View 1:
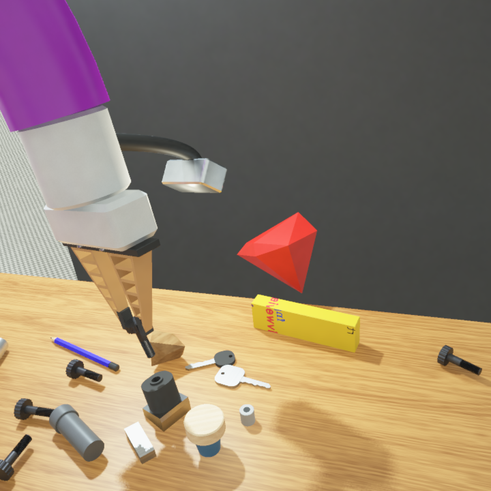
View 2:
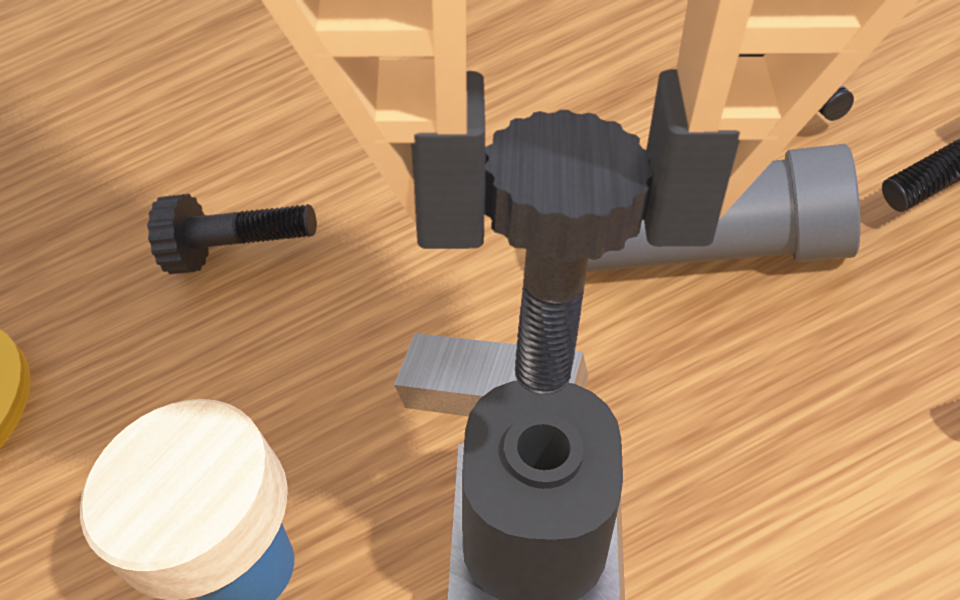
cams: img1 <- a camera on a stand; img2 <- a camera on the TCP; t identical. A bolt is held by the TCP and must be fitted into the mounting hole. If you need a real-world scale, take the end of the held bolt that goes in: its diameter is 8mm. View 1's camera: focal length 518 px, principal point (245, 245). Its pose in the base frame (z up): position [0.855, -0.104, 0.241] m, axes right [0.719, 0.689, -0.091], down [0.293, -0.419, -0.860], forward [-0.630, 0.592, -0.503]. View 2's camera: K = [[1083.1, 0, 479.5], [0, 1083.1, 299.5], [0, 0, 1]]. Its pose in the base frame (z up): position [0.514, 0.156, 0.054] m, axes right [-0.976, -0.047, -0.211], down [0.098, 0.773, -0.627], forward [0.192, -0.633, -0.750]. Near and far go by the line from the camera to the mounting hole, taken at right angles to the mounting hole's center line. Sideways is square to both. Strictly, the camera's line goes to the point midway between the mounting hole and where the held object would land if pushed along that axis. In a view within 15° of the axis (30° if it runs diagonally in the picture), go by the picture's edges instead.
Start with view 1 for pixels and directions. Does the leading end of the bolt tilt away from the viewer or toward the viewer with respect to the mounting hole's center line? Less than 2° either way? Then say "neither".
neither
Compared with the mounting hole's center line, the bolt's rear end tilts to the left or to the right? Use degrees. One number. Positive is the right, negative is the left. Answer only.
-5
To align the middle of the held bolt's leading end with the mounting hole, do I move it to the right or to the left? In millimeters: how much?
Left, 3.6 mm
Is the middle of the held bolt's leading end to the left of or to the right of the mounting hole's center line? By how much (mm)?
Right, 3.6 mm
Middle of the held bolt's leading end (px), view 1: (151, 355)
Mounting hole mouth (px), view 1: (155, 379)
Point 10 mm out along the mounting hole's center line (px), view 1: (152, 370)
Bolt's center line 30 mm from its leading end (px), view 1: (137, 328)
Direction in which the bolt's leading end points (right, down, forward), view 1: [0.32, 0.87, 0.38]
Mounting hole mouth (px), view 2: (543, 446)
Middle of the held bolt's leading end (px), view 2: (542, 373)
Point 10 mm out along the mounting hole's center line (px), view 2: (547, 411)
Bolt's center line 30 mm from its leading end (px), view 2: (562, 209)
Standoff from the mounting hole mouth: 24.1 mm
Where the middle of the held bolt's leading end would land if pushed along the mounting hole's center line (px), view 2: (533, 464)
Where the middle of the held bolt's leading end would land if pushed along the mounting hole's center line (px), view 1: (159, 377)
